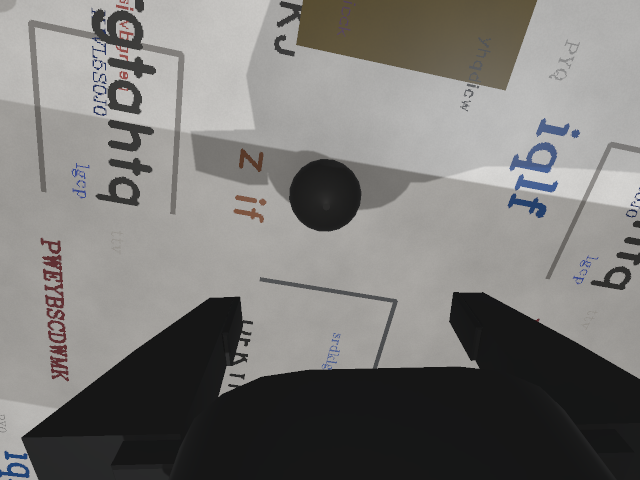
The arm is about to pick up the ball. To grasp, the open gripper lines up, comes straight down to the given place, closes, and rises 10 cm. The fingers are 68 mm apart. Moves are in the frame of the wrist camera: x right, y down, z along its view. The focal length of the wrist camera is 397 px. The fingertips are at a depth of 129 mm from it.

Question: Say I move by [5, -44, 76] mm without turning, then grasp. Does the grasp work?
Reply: Yes.

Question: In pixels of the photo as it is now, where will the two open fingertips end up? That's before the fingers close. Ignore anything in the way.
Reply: [279, 200] and [411, 197]

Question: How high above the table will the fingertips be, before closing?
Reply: 18 mm
